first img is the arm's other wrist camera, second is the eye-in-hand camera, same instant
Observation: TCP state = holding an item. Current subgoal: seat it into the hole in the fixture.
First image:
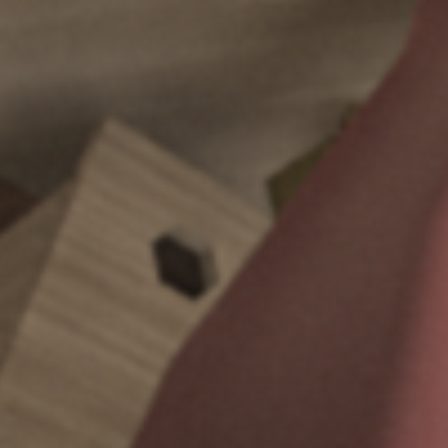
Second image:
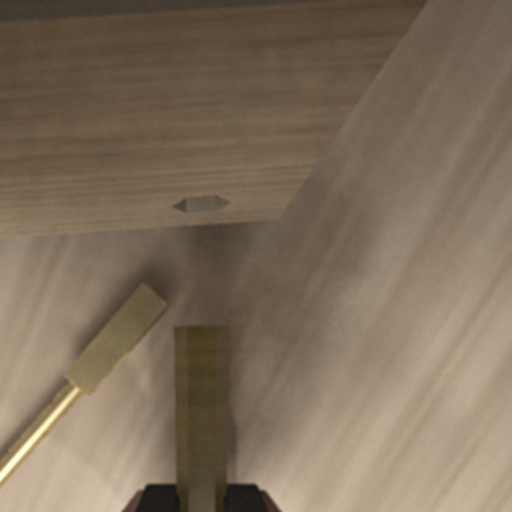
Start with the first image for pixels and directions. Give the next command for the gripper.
Tilt the item's back end 3° up in the image, pivoting on its tip. Move the item 2 mm up in the image and 1 mm away from the camera. Then push it straight in.
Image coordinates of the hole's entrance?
[186, 262]
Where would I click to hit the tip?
[297, 203]
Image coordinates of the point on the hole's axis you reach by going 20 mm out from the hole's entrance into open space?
[293, 186]
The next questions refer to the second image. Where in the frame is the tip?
[201, 325]
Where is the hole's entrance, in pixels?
[201, 204]
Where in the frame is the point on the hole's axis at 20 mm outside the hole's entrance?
[208, 328]
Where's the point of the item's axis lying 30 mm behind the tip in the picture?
[201, 486]
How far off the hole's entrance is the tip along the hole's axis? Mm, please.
20 mm
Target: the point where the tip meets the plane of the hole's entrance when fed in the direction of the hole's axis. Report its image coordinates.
[194, 202]
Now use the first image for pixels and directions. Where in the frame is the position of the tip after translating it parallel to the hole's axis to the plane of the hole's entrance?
[191, 276]
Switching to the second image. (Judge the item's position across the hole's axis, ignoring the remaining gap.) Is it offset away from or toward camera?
Toward
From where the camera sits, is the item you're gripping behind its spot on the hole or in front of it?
In front
